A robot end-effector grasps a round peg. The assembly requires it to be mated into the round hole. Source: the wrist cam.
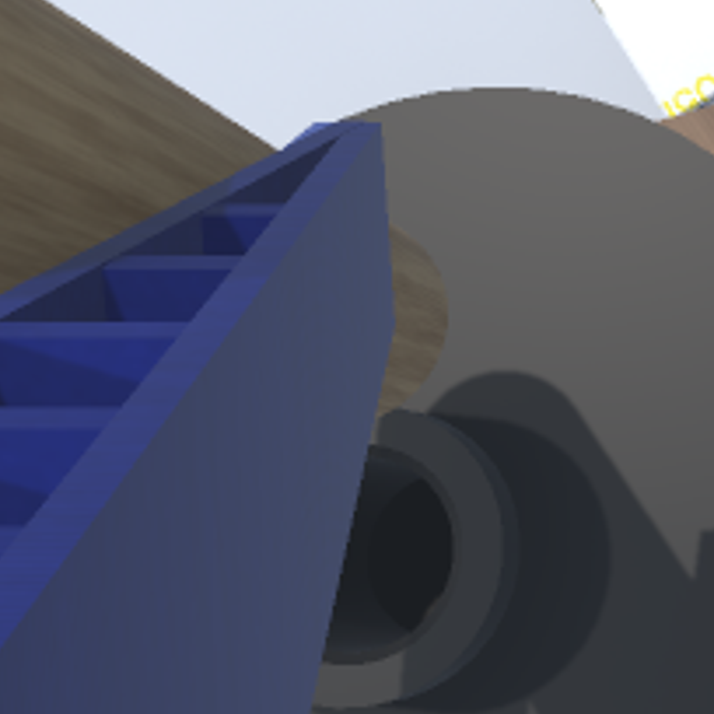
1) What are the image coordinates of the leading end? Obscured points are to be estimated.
(348, 322)

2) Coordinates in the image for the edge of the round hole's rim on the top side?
(377, 458)

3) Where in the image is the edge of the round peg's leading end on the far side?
(268, 308)

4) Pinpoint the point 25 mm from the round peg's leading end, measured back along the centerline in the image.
(260, 284)

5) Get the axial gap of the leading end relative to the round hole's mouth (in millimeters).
25

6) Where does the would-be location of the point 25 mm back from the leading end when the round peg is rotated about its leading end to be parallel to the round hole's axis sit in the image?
(248, 286)

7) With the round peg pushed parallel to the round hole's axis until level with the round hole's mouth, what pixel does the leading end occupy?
(424, 349)

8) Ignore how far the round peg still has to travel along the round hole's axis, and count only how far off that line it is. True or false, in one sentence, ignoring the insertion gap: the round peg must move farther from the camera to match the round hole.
True, it must move farther from the camera.

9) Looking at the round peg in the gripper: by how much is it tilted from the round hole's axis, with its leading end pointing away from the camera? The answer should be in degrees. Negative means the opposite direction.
2

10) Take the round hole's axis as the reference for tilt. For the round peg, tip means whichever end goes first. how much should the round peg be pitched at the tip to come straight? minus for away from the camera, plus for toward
+2°

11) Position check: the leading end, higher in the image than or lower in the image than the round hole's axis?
higher

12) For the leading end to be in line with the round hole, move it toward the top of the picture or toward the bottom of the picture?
down

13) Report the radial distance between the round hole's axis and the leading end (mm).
20
